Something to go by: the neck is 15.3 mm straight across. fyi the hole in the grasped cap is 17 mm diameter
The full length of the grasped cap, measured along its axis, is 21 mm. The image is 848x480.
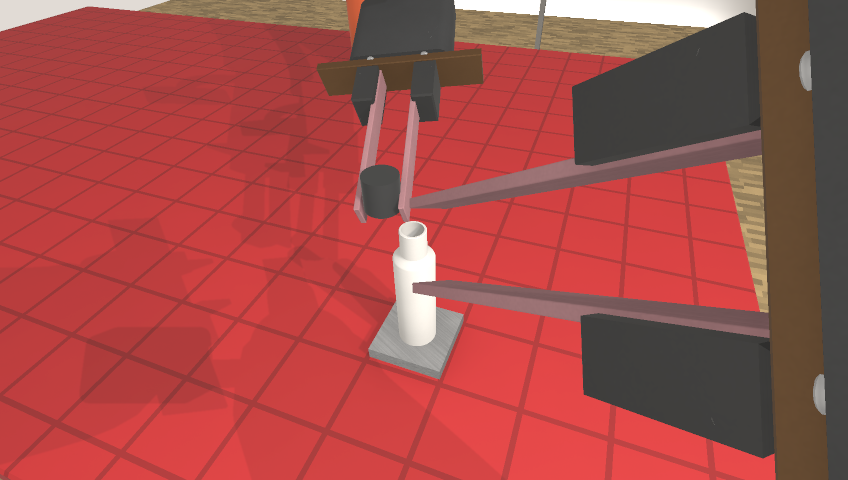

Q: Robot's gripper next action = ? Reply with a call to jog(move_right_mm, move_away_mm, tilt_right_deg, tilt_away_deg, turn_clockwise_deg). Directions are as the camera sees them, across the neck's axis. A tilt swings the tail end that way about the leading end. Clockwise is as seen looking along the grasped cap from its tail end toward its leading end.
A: jog(15.0, -9.8, 0, 0, 0)
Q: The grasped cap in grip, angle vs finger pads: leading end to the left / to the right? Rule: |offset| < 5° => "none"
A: left
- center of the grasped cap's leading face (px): (383, 207)
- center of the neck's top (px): (412, 229)
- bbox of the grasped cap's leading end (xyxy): [364, 196, 401, 219]
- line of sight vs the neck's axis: 51°
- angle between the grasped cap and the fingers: 68°
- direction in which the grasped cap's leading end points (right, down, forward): [0.02, 0.76, 0.65]
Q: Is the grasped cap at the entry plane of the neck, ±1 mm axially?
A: no
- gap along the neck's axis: 8.6 mm
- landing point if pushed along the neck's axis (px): (384, 220)
